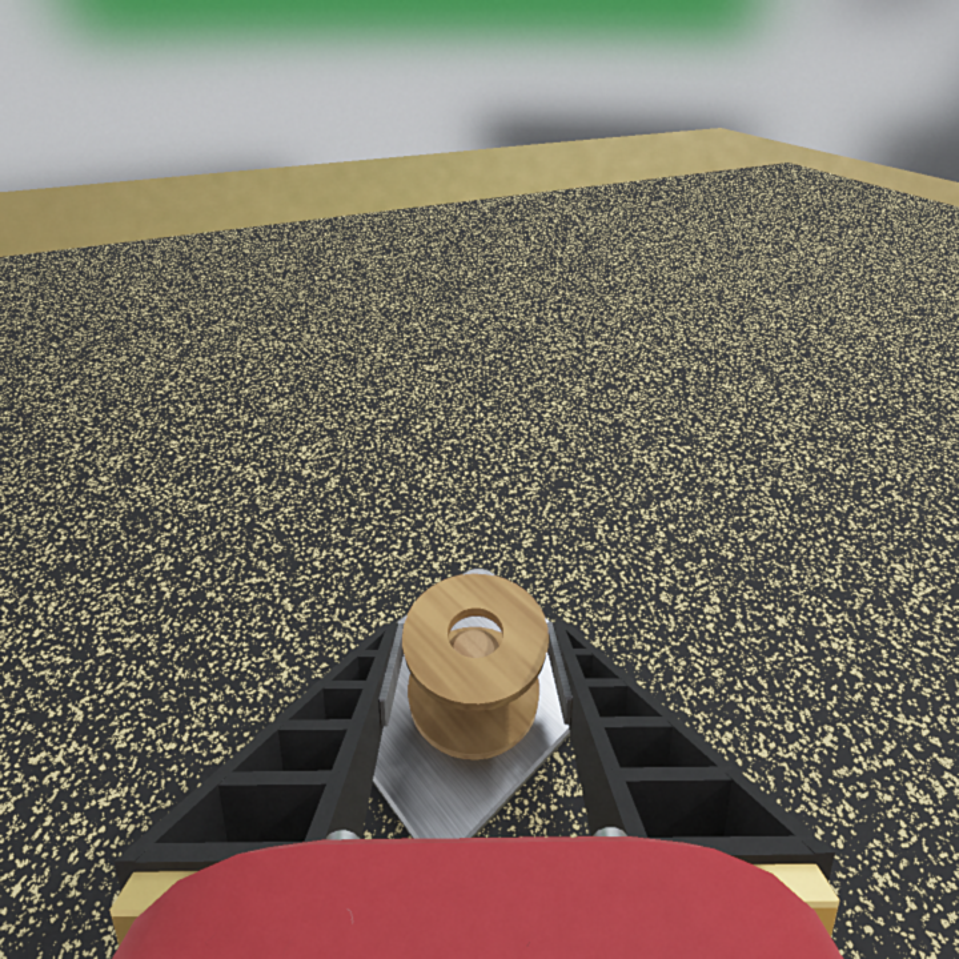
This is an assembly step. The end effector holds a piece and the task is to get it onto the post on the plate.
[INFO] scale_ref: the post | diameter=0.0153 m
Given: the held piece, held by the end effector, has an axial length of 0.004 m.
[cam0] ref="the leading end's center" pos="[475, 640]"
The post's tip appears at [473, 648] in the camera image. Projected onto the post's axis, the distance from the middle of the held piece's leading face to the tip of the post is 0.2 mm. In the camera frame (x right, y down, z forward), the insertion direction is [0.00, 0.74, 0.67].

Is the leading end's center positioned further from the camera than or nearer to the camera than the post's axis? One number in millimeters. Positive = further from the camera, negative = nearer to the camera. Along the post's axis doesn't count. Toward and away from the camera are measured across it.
2.3
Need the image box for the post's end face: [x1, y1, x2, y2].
[453, 630, 493, 667]
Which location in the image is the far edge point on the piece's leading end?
[475, 582]
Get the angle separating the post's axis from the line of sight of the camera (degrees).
30 deg
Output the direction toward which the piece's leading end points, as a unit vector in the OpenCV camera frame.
[0.00, 0.74, 0.67]
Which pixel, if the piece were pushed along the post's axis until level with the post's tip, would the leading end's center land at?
[475, 640]
